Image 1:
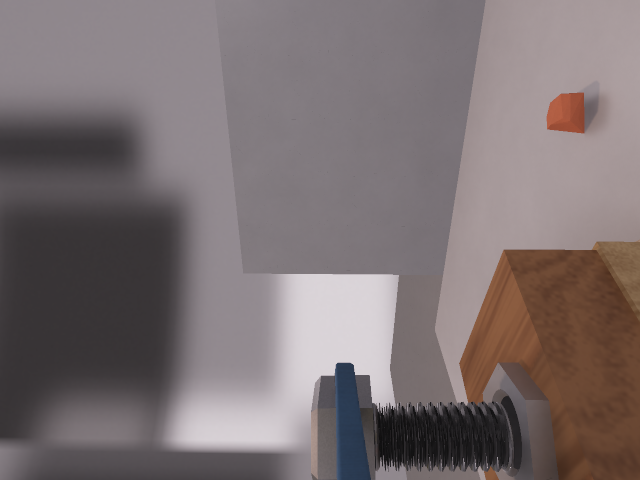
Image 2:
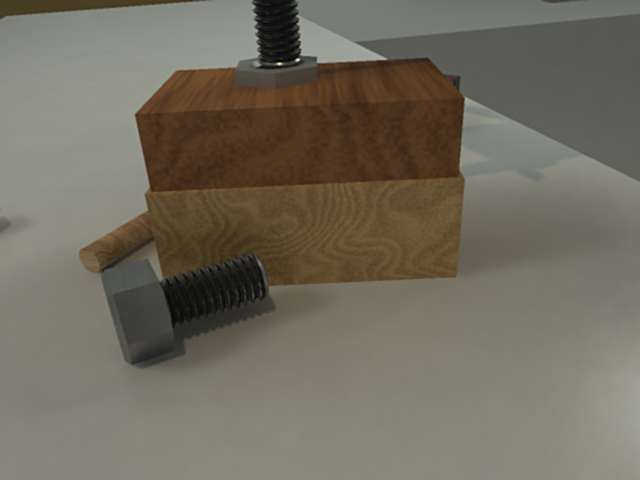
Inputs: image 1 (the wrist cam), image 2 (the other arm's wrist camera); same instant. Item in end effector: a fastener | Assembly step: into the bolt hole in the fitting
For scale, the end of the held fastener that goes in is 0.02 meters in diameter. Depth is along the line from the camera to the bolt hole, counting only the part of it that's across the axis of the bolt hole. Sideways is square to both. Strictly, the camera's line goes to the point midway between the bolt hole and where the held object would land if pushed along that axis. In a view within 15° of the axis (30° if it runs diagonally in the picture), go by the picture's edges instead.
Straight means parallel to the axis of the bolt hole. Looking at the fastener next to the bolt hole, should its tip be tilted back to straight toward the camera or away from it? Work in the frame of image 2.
Its tip should be tilted back toward the camera.
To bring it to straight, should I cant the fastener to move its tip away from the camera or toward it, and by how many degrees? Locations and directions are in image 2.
Tip toward the camera, 3°
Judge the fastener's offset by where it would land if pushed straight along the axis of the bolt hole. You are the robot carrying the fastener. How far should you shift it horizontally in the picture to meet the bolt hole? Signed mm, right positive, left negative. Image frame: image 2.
-1.5 mm
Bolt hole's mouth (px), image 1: (504, 431)
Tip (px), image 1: (504, 435)
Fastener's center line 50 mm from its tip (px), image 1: (338, 436)
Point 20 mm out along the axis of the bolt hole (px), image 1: (439, 430)
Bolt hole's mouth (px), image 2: (277, 63)
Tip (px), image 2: (280, 61)
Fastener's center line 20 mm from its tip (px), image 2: (276, 13)
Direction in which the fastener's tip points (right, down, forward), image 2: [0.05, 0.84, 0.54]
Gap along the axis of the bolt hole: 0.7 mm
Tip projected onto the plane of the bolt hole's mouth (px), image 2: (280, 62)
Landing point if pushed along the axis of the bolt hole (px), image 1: (506, 435)
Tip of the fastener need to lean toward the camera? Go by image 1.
No
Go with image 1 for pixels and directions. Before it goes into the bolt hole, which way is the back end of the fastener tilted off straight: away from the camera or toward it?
The back end is tilted 3° away from the camera.
